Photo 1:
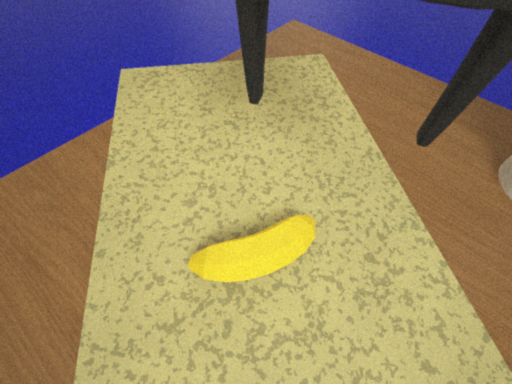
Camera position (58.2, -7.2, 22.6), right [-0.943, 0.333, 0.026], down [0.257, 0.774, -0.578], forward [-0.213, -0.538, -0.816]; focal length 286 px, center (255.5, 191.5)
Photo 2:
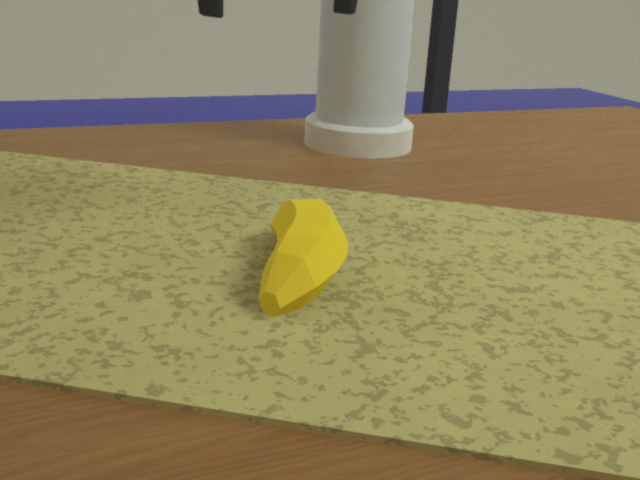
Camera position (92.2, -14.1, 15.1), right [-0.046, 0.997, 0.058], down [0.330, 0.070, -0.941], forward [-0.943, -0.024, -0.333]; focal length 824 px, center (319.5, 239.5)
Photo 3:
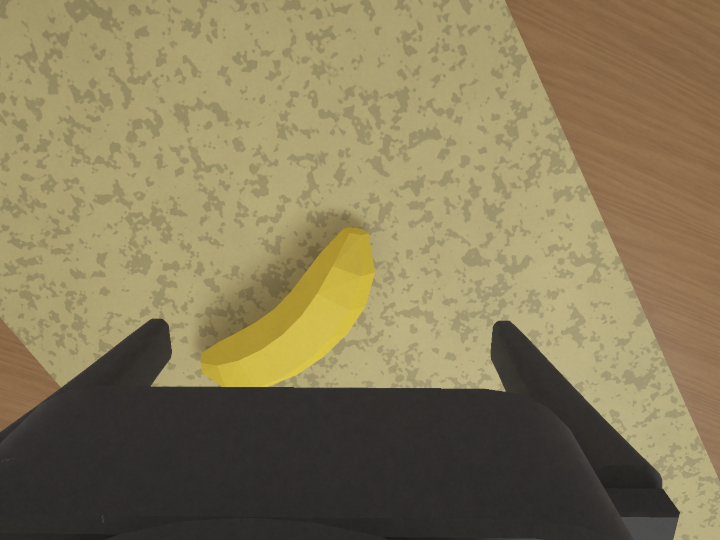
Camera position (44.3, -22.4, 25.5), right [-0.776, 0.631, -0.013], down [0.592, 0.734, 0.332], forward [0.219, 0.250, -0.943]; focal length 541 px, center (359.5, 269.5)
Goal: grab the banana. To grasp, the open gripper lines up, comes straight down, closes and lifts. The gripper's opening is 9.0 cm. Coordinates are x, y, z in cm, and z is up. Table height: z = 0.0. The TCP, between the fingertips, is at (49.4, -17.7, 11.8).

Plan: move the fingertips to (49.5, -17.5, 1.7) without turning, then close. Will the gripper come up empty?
Yes.

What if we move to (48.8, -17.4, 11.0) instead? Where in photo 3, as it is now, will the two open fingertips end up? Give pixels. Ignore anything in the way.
(203, 321) and (508, 322)

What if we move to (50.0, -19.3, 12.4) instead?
(108, 319) and (446, 320)
